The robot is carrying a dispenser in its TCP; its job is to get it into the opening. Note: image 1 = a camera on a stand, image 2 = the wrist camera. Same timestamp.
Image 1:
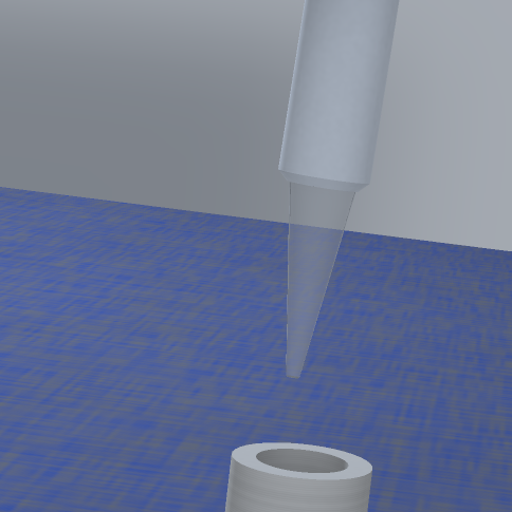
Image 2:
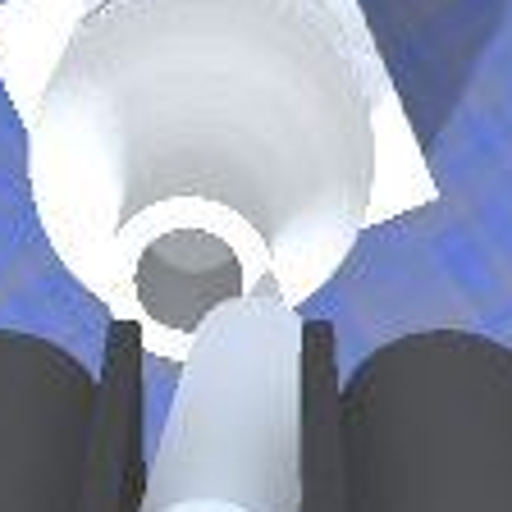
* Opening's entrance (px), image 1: (302,460)
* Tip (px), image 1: (292,376)
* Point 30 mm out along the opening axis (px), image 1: (334,183)
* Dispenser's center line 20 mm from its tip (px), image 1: (323,184)
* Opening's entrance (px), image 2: (188,280)
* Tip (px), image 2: (269,277)
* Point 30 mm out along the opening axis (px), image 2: (175,392)
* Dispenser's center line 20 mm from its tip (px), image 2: (253,353)
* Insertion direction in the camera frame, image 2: [0.00, -0.32, 0.95]
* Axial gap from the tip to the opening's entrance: 10 mm
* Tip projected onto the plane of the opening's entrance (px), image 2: (268,244)
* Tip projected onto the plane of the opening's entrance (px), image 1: (281,476)

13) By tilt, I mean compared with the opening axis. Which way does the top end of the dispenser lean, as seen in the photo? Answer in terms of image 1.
Right

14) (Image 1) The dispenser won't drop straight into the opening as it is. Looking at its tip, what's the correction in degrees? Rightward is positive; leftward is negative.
+2°

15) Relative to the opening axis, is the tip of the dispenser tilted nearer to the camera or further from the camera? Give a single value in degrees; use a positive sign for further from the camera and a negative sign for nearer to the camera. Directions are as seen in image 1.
-3

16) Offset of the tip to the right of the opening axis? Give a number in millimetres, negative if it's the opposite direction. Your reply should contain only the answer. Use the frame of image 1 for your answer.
-2

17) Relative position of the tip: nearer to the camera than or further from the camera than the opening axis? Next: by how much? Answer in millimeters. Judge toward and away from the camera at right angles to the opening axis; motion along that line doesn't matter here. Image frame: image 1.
8 mm nearer

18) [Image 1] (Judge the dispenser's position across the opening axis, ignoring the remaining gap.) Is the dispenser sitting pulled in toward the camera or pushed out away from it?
Pulled in toward the camera, 8 mm.
